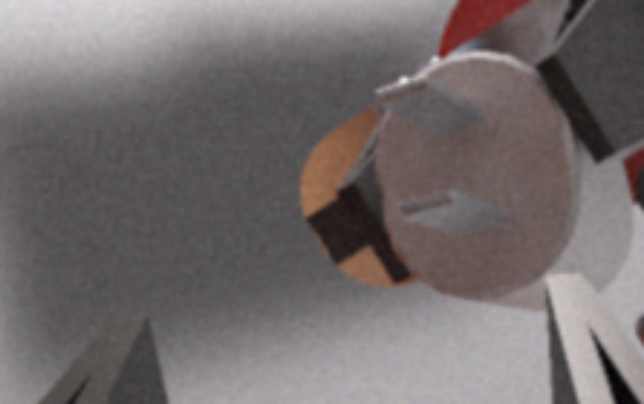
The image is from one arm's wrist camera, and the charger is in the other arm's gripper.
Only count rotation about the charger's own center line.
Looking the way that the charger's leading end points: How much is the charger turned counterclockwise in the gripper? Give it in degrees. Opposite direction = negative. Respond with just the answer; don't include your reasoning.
15
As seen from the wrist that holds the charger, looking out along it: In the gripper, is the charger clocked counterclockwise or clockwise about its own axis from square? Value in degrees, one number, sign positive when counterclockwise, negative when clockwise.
15
